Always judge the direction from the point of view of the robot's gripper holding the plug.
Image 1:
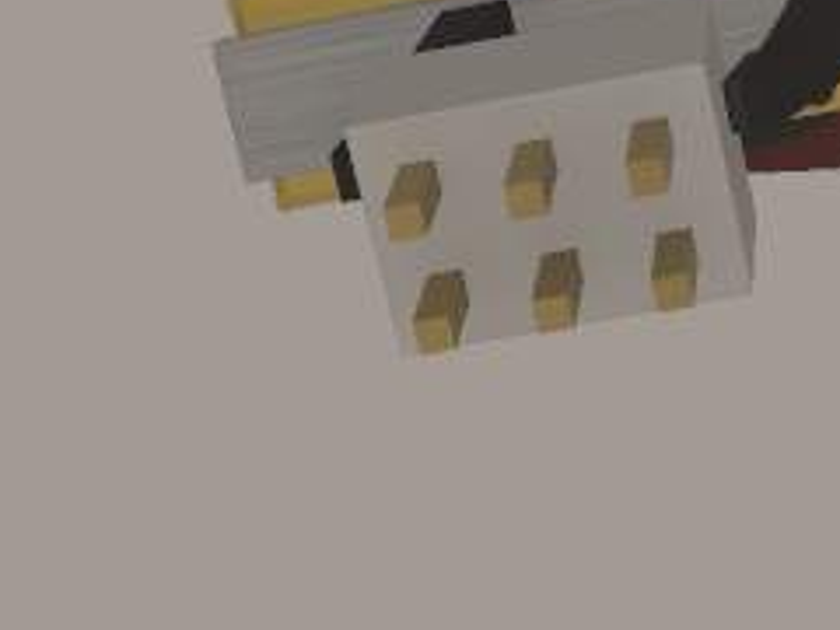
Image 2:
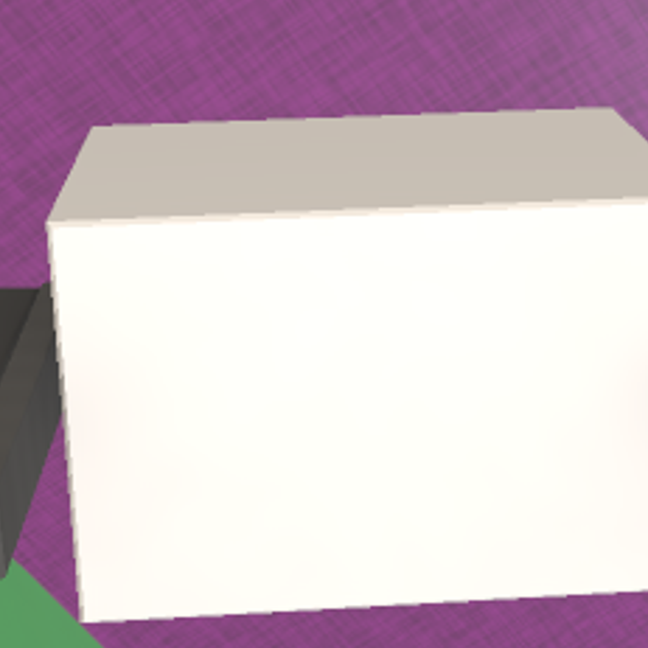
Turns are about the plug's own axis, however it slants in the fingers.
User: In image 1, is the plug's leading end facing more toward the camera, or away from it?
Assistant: Toward
